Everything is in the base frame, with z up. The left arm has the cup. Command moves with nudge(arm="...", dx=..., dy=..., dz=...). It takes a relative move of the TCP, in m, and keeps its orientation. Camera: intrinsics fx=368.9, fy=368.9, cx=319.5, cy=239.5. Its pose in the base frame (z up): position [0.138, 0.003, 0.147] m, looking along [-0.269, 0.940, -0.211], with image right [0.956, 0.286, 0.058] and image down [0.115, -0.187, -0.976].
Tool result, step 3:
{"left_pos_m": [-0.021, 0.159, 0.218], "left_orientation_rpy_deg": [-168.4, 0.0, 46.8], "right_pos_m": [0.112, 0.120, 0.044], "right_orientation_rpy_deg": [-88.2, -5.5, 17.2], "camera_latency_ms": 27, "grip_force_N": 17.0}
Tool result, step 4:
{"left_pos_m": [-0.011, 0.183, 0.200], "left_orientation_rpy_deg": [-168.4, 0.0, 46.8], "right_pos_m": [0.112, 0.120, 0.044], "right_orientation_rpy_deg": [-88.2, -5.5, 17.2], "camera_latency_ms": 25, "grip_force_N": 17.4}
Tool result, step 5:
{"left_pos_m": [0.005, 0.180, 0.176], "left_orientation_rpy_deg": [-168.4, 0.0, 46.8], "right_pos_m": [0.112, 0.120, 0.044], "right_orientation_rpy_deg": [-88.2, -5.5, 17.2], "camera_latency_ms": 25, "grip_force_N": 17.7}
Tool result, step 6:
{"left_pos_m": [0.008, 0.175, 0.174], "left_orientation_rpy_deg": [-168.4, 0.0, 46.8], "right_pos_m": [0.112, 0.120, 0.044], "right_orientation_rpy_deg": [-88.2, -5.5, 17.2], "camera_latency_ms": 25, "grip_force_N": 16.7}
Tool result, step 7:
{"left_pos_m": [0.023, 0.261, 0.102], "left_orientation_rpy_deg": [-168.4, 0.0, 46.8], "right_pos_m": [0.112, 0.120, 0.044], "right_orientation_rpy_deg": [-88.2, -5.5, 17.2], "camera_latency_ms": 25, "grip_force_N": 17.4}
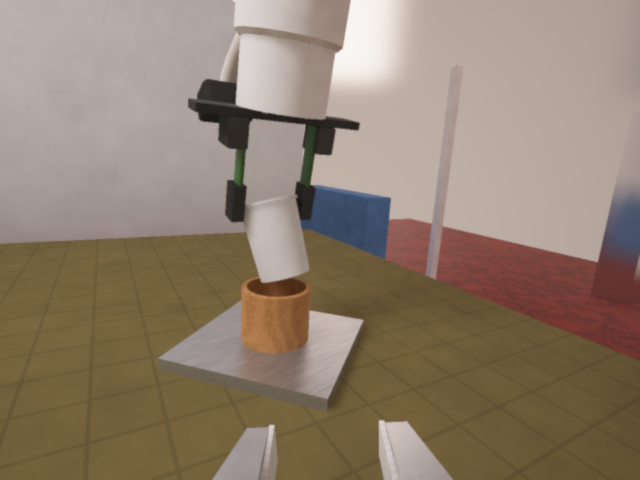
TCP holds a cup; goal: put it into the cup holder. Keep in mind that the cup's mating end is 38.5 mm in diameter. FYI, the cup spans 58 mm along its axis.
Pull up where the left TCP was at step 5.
[0.005, 0.180, 0.176]

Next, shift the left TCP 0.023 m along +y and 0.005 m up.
nudge(arm="left", dx=0.000, dy=0.023, dz=0.005)
